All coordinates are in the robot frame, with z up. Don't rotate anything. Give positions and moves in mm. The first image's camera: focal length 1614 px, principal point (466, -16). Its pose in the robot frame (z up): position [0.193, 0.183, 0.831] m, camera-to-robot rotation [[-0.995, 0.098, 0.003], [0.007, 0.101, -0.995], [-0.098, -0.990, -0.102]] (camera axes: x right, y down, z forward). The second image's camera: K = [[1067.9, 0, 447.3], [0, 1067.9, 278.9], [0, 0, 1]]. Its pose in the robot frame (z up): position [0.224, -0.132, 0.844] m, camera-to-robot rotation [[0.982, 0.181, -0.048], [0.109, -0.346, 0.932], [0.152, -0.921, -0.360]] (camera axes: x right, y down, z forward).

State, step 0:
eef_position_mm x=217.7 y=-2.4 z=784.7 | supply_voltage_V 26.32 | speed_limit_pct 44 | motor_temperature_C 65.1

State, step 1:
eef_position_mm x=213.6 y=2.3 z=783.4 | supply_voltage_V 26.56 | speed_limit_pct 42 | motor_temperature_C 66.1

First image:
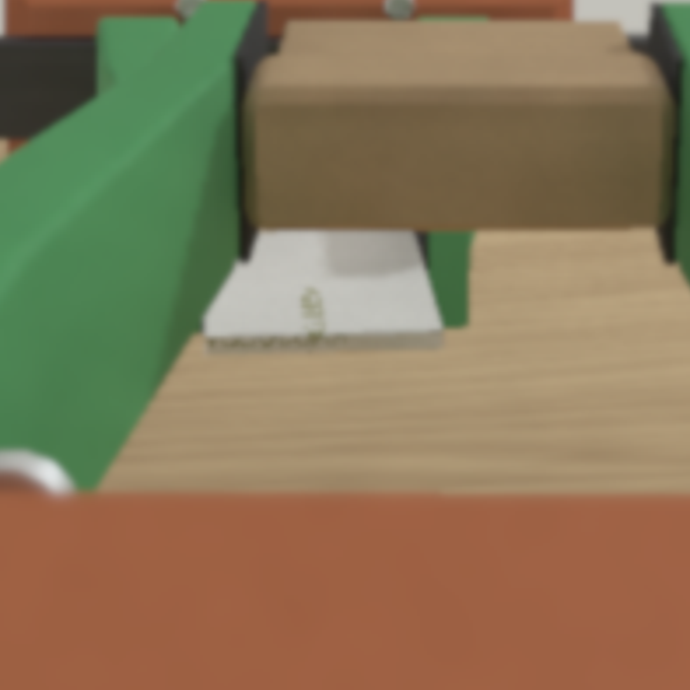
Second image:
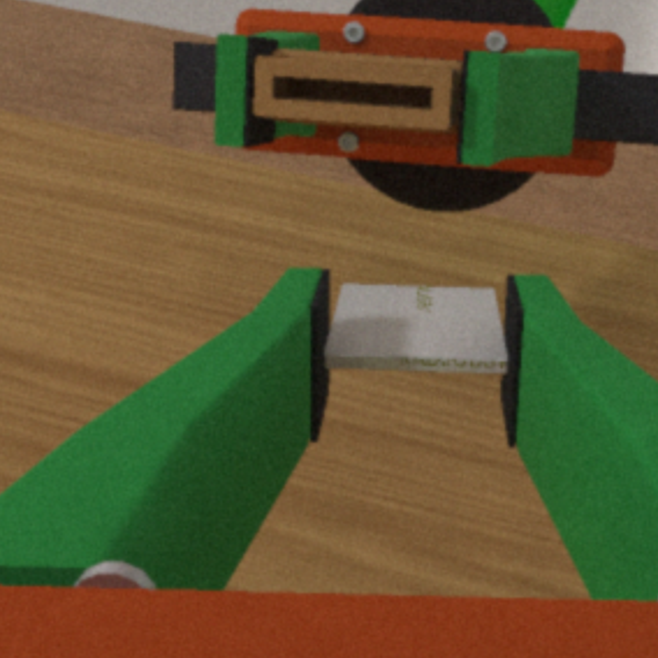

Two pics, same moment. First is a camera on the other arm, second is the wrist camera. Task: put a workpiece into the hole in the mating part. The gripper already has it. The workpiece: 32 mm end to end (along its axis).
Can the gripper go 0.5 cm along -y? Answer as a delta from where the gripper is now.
x=0.0 y=-5.0 z=0.0
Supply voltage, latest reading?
26.56 V
